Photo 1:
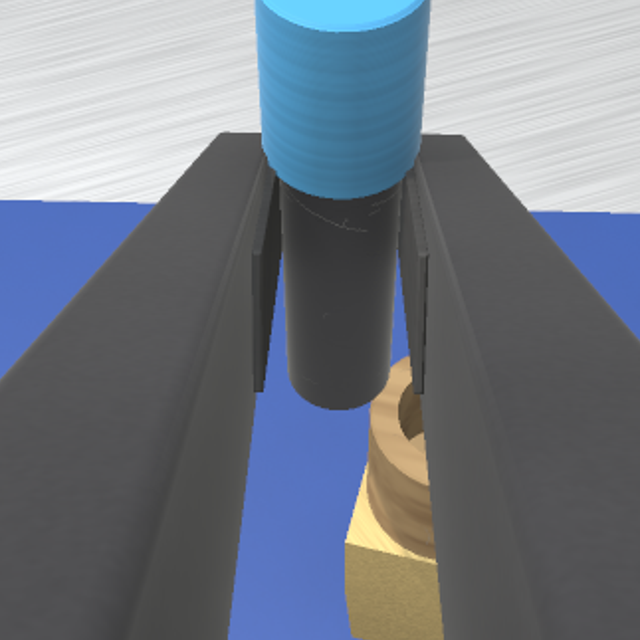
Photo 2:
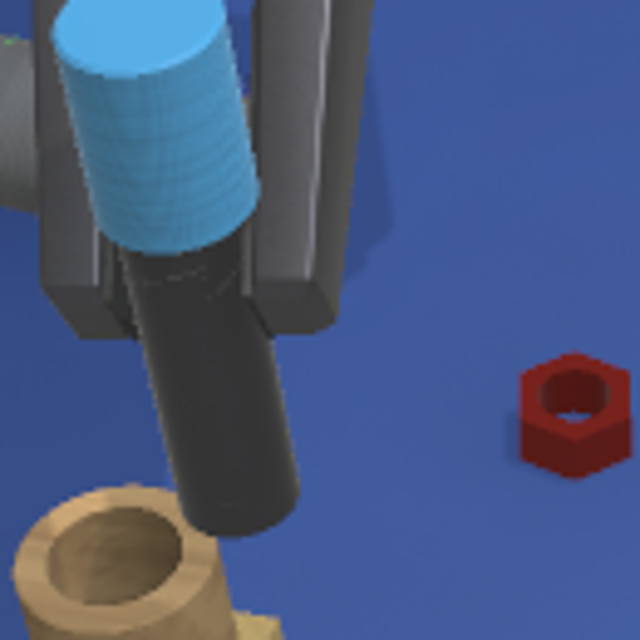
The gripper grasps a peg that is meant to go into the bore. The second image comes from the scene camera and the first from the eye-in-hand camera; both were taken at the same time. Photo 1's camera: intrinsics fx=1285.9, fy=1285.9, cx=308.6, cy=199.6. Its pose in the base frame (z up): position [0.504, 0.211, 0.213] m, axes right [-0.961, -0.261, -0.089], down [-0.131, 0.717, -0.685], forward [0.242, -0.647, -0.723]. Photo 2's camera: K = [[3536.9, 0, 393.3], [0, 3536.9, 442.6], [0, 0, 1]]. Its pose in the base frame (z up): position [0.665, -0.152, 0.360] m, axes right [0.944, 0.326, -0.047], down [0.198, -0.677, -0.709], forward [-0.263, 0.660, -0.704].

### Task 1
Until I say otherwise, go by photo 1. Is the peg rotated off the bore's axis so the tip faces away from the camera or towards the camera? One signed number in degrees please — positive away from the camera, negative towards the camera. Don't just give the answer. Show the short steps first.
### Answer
Tip at (338, 366)
50 mm back along its center line: (341, 108)
If it were straight, that would be at (341, 108)
The difference has a component of 0.0 px away from the camera
At about 6.24 px/mm, that's 0.0 / 6.24 = 0.0 mm
Its back end leans asin(0.0 / 50) = 0° that way
Answer: 0
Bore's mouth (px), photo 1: (455, 413)
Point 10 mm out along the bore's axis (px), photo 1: (460, 374)
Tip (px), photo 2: (239, 494)
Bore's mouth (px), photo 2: (114, 555)
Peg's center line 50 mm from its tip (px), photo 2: (168, 162)
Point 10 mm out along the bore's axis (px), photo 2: (99, 496)
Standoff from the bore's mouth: 10.4 mm
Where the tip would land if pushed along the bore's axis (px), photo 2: (253, 557)
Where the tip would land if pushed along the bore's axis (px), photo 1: (338, 408)
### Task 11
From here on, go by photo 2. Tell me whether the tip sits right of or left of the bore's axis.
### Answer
Right
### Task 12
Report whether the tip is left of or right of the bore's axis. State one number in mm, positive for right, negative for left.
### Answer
16.0
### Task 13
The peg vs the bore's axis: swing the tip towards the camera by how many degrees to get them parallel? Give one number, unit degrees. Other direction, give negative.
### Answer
0
